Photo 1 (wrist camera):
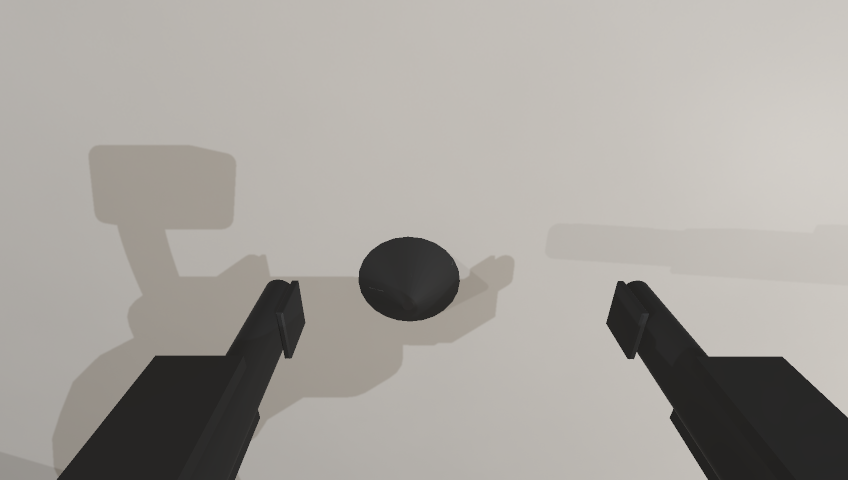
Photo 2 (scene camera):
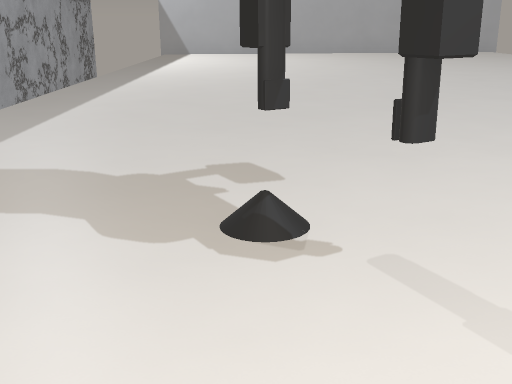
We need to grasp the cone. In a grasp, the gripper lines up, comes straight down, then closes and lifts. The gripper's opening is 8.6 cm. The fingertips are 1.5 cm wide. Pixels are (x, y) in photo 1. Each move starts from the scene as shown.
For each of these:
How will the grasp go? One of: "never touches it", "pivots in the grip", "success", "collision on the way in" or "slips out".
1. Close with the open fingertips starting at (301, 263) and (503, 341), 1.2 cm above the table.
slips out
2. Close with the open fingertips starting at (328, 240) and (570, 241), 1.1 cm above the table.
never touches it
